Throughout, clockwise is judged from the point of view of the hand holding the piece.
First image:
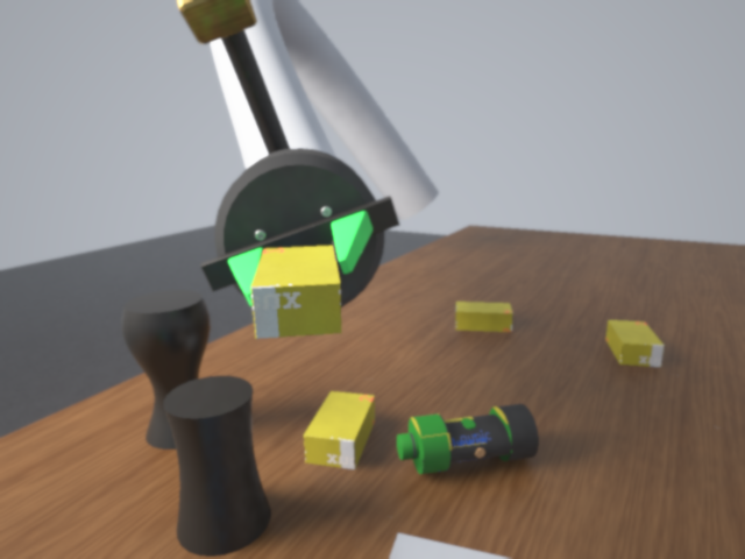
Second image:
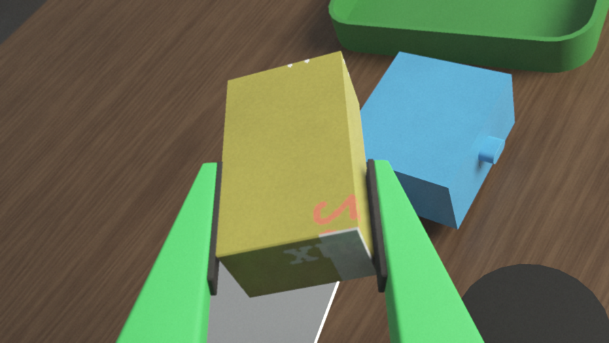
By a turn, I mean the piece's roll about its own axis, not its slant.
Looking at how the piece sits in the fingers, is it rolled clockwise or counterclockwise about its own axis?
counterclockwise

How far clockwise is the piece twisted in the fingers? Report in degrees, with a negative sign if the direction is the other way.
-18
